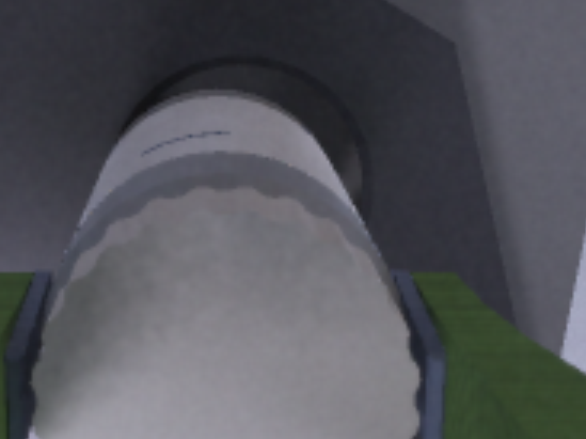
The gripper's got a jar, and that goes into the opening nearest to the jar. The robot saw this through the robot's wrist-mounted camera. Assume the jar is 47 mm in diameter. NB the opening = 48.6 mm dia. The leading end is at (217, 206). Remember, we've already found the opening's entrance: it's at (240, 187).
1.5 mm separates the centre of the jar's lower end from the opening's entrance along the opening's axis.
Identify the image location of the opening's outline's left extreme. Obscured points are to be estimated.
(118, 187)
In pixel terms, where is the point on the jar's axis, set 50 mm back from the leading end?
(220, 283)
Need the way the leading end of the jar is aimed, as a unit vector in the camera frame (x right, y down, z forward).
[0.00, -0.10, 0.99]
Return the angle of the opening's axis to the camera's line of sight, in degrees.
12.7°
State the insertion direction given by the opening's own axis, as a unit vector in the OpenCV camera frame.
[0.00, -0.10, 0.99]
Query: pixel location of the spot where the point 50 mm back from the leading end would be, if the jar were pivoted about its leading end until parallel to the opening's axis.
(220, 283)
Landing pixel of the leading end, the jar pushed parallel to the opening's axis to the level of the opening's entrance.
(216, 204)
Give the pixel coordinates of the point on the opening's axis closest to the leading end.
(241, 189)
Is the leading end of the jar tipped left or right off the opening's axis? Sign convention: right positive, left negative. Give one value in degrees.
0.0
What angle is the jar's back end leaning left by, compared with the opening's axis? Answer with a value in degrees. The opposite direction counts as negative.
0.0
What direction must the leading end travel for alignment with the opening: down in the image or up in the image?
up
